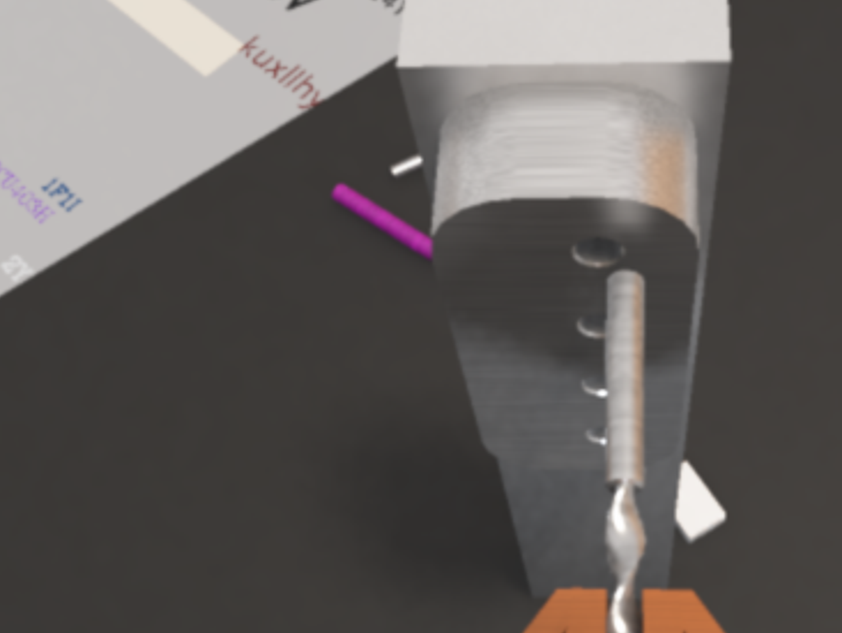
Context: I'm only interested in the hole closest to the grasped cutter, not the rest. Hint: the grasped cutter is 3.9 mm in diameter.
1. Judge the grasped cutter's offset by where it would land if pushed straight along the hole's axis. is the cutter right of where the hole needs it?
yes
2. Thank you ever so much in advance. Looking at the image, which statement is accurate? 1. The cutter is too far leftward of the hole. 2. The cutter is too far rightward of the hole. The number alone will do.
2
